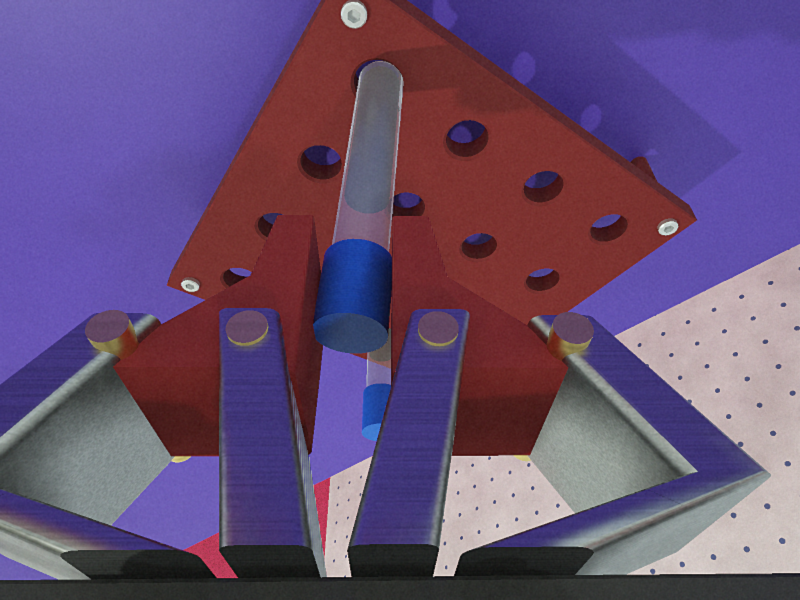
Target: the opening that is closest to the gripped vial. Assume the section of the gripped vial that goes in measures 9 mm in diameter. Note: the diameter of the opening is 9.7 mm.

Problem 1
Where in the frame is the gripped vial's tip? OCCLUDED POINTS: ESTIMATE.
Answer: (381, 79)
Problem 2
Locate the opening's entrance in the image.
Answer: (377, 84)
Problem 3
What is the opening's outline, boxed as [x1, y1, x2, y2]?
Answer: [353, 61, 400, 105]
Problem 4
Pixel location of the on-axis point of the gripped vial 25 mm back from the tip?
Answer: (371, 162)
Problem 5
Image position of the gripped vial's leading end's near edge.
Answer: (381, 61)
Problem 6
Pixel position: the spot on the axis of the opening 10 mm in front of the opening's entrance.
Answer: (376, 110)
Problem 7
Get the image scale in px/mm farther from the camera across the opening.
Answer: 4.5
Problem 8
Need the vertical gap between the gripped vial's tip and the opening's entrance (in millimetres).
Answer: 1.9
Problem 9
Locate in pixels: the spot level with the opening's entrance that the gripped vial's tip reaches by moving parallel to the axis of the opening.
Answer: (381, 74)
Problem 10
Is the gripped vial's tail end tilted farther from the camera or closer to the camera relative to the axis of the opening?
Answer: Farther
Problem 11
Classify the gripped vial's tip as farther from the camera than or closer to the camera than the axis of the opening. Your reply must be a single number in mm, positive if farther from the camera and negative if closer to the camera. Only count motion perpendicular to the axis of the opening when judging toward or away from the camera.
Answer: -2.1
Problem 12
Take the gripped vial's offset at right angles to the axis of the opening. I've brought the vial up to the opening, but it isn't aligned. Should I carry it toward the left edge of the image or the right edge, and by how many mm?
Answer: The left edge, 0.9 mm
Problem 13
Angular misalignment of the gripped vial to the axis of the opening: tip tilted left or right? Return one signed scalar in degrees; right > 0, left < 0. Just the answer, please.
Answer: 3
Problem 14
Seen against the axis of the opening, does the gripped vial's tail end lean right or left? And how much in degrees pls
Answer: 3 degrees left
